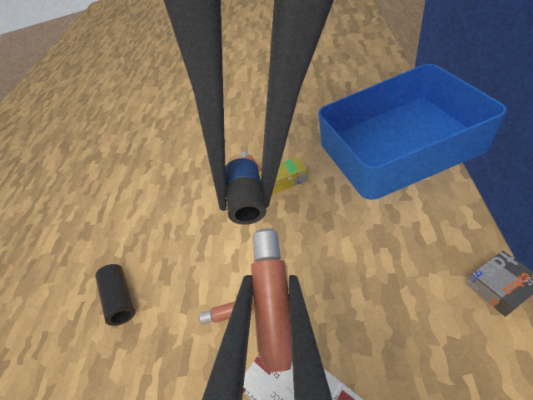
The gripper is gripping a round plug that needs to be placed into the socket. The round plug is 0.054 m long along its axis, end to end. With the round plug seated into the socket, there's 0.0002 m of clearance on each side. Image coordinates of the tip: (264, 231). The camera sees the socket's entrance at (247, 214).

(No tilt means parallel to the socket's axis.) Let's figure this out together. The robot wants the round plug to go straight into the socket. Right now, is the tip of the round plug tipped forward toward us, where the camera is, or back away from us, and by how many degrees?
Forward toward us, 16 degrees.
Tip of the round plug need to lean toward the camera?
No
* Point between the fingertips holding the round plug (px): (270, 283)
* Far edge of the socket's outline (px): (248, 221)
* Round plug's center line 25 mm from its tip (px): (270, 290)
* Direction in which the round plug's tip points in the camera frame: [-0.09, -0.93, 0.35]
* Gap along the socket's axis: 11 mm
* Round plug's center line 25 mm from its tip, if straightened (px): (274, 285)
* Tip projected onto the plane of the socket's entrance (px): (260, 209)
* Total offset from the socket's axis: 7 mm
